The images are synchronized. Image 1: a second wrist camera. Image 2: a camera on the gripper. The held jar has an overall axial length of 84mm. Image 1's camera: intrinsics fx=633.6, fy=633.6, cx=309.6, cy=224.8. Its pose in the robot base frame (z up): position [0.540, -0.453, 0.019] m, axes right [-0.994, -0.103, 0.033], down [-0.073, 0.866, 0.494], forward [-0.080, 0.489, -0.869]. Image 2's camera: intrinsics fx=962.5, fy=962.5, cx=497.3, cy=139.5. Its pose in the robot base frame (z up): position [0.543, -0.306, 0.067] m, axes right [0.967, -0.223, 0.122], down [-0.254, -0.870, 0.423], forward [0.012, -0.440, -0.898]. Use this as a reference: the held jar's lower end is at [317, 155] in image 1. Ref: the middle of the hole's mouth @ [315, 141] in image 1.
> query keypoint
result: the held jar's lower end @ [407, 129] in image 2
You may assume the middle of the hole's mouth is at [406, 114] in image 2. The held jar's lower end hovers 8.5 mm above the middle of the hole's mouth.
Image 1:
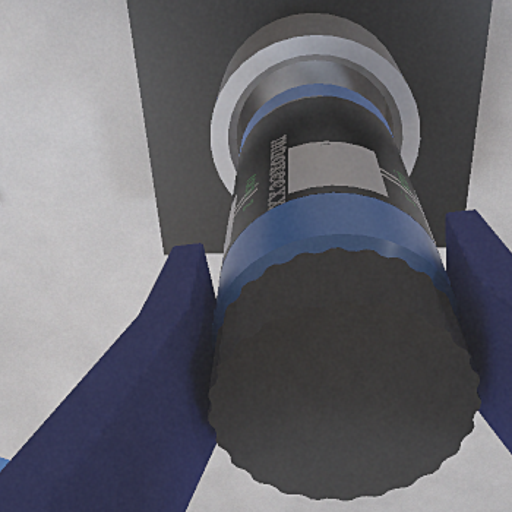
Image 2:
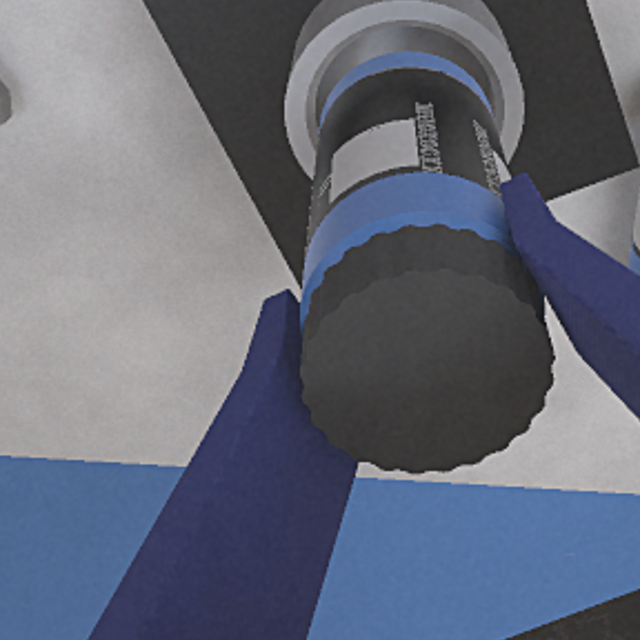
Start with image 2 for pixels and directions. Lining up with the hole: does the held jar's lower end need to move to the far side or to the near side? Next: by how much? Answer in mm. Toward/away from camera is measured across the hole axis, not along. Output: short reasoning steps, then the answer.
Image 2: leading end at [407, 129], hole at [406, 114]
Image 1: leading end at [317, 155], hole at [315, 141]
Let g be the gap along the axis, d the offset away from image 2's camera, and s the offset to the right in image 2
s ≈ -0.1 mm
In image 2 it looks 3.2 mm out along the axis: 0.4 g + 0.92 d = 3.2
In image 1 it looks 3.5 mm out along the axis: 0.38 g - 0.86 d - 0.35 s = 3.5
Solving: g = 8.6 mm, d = -0.2 mm
Answer: 0.2 mm to the far side
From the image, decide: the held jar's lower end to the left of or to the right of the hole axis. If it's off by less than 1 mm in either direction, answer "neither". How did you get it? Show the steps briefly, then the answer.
Leading end at [407, 129], hole at [406, 114]
Gap along the axis ≈ 8.5 mm
Pushed straight in, it lands at [405, 114]
Its miss has a component of 0.4 px left
Scale that way ≈ 4.44 px/mm
Offset = 0.4 / 4.44 = 0.1 mm
Answer: neither
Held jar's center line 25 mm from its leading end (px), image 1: [322, 202]
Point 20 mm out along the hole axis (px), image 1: [319, 174]
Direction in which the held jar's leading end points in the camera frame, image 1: [-0.03, -0.49, 0.87]
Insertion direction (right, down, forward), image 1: [-0.03, -0.49, 0.87]
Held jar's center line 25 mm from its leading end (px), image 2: [412, 182]
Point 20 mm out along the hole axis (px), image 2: [409, 153]
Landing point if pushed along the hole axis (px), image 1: [315, 142]
